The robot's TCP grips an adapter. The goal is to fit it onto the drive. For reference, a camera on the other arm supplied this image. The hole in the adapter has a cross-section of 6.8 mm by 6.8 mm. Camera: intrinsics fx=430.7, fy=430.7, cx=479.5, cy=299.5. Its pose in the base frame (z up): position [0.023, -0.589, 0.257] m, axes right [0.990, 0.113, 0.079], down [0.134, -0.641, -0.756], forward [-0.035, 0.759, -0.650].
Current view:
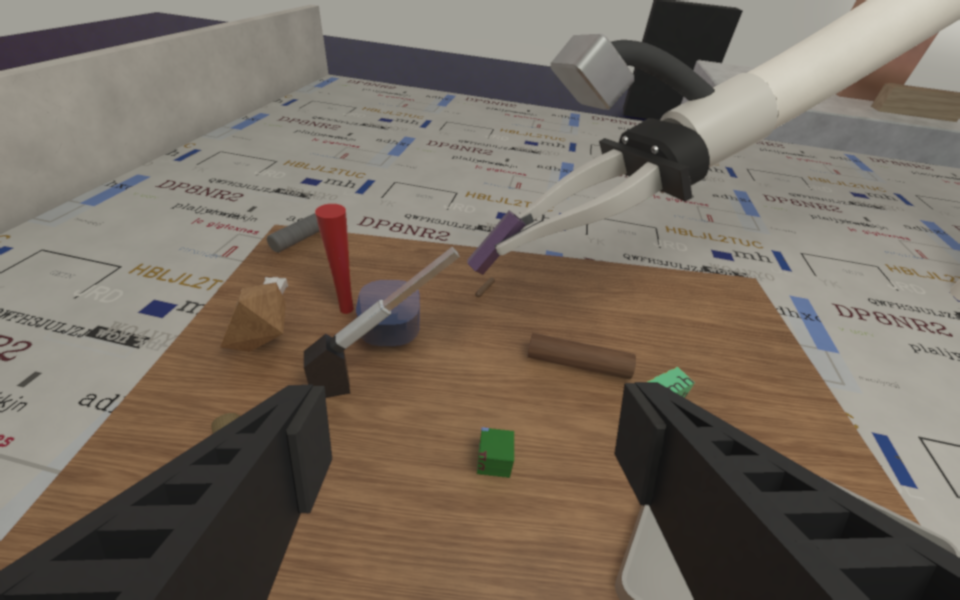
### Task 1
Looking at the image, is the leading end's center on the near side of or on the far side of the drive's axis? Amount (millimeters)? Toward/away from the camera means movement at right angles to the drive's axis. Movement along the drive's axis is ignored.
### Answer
Can't tell exactly from this view: somewhere between 4.0 mm to the near side and 11.0 mm to the far side. A closer look or another angle would help.
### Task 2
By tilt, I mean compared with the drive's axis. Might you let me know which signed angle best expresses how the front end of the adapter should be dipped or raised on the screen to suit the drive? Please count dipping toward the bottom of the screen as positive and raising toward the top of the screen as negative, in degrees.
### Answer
-12.3°
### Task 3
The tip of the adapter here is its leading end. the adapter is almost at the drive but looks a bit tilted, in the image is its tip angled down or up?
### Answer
its tip is angled down.
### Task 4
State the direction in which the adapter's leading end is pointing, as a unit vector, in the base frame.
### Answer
[-0.54, -0.31, -0.79]
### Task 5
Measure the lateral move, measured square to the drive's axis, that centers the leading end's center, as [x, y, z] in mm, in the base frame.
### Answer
[-11.9, -1.1, 13.7]
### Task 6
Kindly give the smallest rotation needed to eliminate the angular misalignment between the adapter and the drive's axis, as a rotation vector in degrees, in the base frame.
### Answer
[-3, 12, -3]
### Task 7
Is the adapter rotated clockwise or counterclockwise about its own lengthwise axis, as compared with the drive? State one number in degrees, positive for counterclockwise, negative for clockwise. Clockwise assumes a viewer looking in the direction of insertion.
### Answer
-22.8
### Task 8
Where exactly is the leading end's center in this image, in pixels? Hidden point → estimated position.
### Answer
(475, 267)
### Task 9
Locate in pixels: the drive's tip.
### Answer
(455, 252)
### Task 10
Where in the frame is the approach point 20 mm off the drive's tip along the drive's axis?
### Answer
(479, 233)
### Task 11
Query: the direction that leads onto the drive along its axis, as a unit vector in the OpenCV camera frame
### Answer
[-0.79, 0.58, 0.21]
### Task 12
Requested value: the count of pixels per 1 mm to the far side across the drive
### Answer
0.3
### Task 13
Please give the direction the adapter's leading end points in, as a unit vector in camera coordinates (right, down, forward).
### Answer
[-0.63, 0.72, 0.30]
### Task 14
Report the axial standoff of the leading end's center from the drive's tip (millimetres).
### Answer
2.7
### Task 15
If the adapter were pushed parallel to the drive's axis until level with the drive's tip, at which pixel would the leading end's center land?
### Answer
(472, 269)
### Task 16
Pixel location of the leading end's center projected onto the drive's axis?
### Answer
(458, 249)
